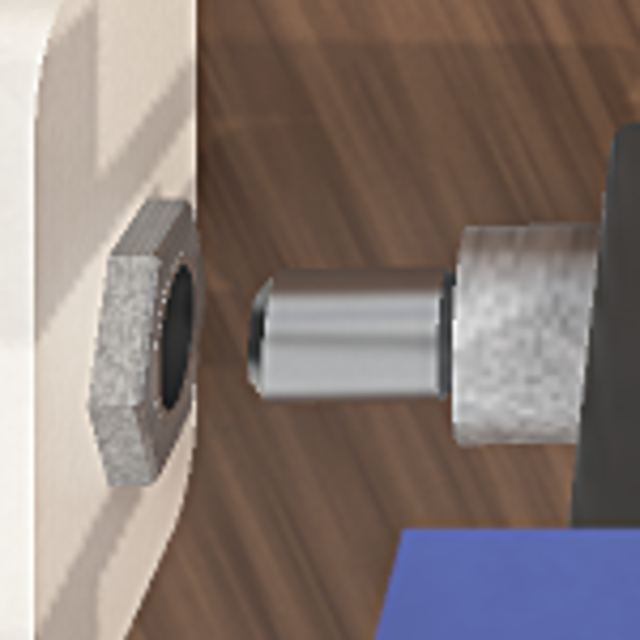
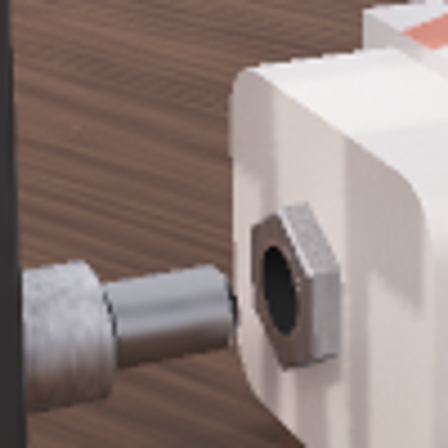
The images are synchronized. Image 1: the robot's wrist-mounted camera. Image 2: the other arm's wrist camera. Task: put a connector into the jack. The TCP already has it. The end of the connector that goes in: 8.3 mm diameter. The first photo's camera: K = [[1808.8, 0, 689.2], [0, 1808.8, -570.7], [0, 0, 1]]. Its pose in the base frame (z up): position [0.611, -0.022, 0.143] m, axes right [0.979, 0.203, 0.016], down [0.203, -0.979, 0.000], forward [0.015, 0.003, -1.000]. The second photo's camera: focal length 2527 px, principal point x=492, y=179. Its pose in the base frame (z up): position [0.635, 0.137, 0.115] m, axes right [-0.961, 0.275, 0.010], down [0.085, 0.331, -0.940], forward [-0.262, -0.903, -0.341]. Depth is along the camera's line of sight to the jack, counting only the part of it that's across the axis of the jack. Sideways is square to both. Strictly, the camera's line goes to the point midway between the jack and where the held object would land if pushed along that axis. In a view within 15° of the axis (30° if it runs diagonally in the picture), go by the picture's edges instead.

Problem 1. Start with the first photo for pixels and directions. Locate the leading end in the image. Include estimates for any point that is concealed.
x=257, y=335

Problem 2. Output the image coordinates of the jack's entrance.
x=176, y=336

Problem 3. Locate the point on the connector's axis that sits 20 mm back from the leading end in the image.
x=551, y=331

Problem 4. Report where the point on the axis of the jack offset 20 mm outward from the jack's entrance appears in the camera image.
x=472, y=334

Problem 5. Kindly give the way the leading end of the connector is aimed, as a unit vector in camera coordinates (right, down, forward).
[-1.00, 0.01, -0.01]

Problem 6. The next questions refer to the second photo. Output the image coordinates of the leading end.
x=227, y=305

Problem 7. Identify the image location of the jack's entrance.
x=279, y=290

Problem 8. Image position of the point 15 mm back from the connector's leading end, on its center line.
x=80, y=332

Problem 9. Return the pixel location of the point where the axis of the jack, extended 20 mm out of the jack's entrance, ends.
x=84, y=326

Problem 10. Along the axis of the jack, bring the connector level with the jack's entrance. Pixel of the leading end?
x=278, y=295

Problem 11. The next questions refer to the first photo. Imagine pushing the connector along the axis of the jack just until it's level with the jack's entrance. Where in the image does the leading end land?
x=179, y=336

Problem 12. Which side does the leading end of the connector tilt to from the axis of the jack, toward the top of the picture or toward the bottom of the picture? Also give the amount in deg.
0°

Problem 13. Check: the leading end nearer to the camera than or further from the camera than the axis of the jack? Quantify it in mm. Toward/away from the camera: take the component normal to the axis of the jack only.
Further, 0.8 mm

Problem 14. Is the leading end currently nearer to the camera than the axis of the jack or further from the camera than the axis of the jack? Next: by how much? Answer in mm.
Further, 0.8 mm

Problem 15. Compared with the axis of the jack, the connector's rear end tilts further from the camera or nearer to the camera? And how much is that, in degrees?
0°
